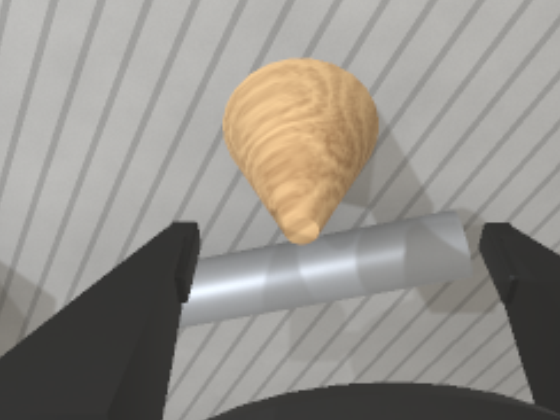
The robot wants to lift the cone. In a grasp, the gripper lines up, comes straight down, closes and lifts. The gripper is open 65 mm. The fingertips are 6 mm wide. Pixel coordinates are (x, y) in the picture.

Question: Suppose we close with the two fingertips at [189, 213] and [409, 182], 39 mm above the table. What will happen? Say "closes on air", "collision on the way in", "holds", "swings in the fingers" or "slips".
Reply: holds
